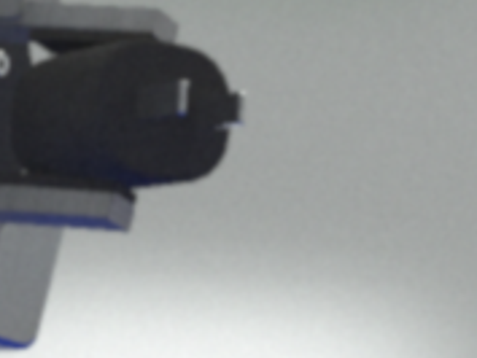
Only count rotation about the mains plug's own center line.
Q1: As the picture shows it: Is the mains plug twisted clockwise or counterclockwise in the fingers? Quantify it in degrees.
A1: counterclockwise, 11°
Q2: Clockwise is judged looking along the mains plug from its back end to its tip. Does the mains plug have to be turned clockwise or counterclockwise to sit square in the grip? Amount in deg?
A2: counterclockwise, 11°
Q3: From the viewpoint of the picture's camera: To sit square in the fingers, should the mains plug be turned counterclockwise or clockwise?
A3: clockwise
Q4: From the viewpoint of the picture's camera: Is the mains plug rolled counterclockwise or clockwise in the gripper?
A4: counterclockwise
